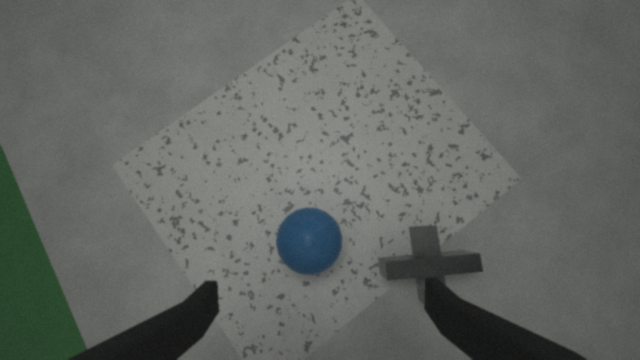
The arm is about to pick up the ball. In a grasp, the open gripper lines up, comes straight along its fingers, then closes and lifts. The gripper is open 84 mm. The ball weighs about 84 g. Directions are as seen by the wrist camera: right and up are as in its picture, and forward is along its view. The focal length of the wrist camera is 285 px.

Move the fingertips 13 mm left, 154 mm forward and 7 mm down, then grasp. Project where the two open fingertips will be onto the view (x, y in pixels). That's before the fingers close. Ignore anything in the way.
(262, 237) and (351, 236)

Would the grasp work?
Yes
